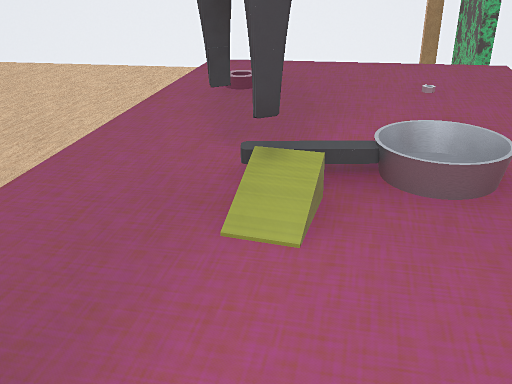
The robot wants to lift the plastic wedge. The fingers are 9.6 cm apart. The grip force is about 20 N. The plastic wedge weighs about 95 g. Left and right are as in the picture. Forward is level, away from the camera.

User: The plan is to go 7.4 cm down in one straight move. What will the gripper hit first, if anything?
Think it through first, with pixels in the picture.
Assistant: Path of the gripper's tip: (240, 99) to (243, 187)
Height above the table: 8.3 cm to 0.9 cm
After 6.7 cm, a finger hits the plastic wedge at (276, 201).
Answer: The plastic wedge
